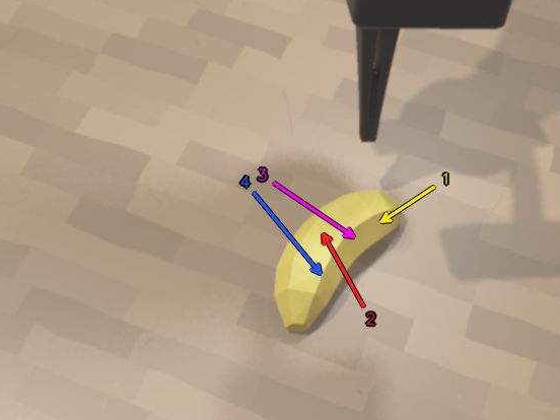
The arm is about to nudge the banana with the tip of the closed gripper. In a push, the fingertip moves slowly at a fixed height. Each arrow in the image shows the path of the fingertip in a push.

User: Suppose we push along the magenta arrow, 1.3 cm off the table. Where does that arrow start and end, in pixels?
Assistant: From [274, 183] to [353, 236]

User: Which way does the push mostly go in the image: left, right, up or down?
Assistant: right

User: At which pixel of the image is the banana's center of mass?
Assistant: [332, 246]

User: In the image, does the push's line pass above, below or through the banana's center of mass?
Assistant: Above it

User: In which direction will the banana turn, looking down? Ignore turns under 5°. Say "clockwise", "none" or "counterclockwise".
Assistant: clockwise
